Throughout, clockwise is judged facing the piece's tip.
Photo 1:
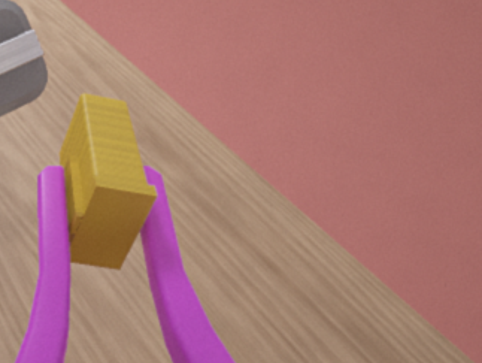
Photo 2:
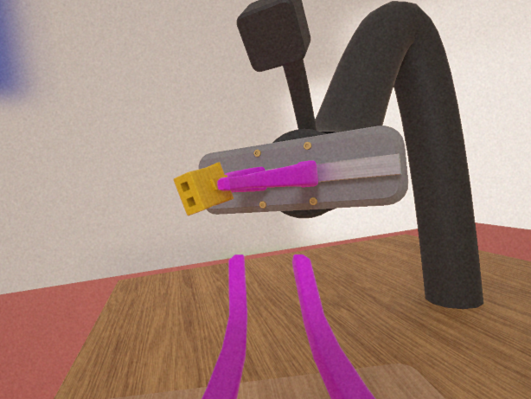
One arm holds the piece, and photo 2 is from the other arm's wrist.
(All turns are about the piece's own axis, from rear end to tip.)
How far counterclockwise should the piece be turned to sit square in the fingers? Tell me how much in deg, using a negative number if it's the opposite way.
-14
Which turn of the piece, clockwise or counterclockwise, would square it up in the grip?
Clockwise
